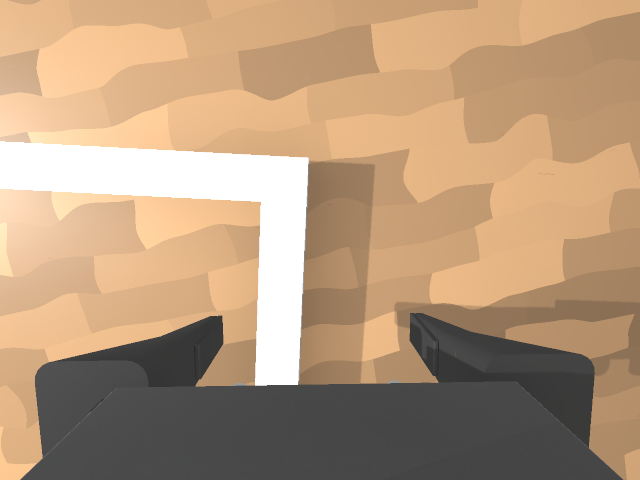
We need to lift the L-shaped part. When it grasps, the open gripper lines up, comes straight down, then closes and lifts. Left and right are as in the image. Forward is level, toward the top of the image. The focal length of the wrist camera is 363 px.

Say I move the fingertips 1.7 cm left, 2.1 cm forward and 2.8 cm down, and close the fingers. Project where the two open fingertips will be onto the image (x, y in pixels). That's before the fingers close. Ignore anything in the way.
(199, 264) and (358, 262)

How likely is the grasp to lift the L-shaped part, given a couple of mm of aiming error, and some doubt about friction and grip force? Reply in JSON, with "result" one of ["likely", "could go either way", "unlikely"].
{"result": "unlikely"}

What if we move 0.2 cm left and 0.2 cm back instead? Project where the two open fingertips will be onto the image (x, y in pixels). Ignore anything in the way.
(217, 334) and (403, 332)
